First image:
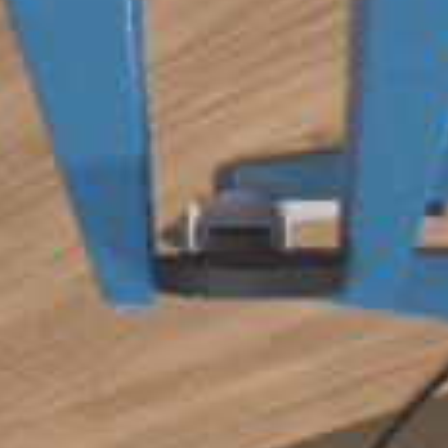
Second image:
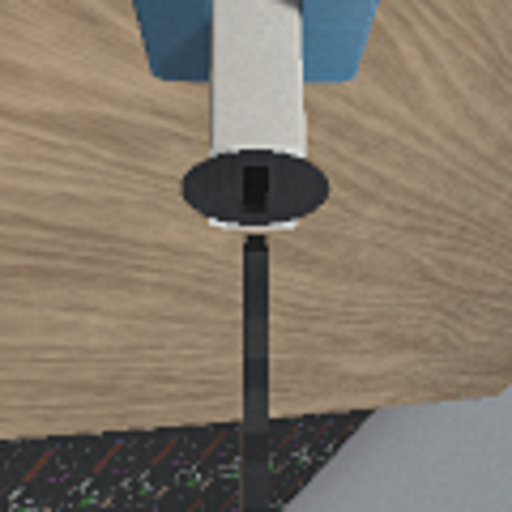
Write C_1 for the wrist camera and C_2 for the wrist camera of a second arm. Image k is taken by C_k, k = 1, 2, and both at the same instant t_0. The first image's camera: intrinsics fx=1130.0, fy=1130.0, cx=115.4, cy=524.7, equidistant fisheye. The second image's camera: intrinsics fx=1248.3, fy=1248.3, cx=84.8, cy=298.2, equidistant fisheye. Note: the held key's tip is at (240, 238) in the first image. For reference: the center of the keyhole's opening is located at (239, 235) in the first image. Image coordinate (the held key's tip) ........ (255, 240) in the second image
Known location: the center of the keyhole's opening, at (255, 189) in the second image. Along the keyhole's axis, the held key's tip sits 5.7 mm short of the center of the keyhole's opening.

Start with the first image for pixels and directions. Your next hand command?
It's lined up and straight, so slide it straight in.
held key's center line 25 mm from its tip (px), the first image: (244, 254)
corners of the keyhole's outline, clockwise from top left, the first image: (210, 227), (268, 227), (268, 242), (210, 243)
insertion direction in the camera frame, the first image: [0.08, -0.33, 0.94]
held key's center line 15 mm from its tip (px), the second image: (255, 386)
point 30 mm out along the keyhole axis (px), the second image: (253, 484)
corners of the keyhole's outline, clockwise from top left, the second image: (243, 165), (269, 165), (266, 212), (241, 212)
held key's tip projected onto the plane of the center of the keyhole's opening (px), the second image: (255, 189)
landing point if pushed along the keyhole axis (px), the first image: (239, 235)
